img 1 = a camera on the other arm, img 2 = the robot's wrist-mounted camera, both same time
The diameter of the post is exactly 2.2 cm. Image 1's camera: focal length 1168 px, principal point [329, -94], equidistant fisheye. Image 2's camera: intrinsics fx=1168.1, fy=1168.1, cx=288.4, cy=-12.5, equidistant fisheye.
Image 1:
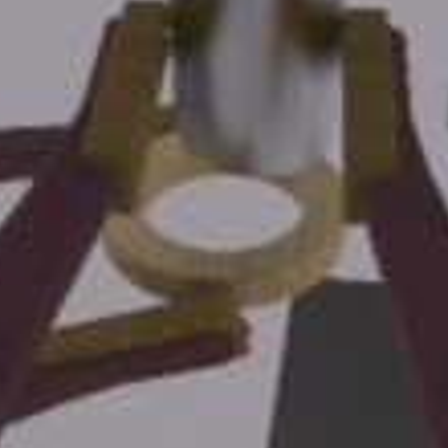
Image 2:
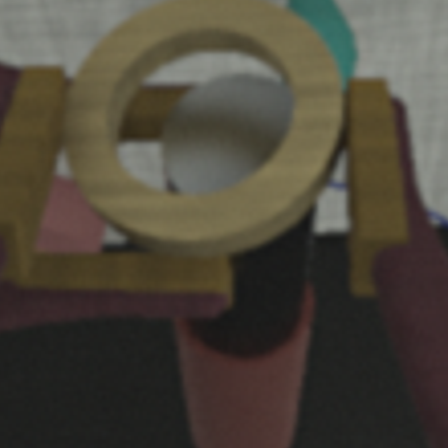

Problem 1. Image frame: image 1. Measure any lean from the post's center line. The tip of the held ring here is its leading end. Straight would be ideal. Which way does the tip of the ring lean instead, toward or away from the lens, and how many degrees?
Away from the lens, 9°
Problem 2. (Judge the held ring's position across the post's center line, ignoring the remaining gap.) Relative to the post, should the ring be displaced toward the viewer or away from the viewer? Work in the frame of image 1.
Away from the viewer
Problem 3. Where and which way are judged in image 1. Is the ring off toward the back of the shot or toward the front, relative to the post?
Toward the front
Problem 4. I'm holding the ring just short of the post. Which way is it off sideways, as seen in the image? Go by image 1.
Left.
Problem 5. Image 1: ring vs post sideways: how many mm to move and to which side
4.8 mm, right
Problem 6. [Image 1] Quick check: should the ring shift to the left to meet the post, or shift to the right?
It should shift to the right.
